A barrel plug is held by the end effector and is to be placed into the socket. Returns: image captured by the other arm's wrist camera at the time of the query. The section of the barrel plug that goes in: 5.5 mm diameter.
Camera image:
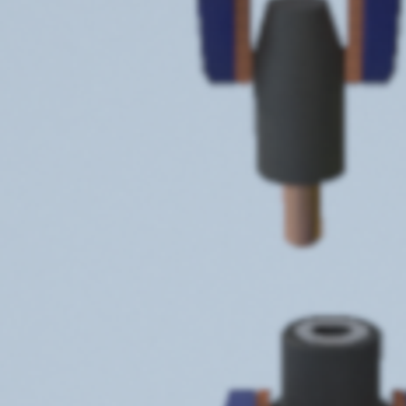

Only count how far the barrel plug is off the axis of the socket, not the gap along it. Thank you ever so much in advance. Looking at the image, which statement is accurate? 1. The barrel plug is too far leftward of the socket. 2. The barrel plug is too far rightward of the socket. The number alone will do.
1
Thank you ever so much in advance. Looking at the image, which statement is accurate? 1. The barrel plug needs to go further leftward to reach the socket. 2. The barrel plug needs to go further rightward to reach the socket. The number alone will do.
2
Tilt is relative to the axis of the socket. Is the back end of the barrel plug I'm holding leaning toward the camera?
Yes.
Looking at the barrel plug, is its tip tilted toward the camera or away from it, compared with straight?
away
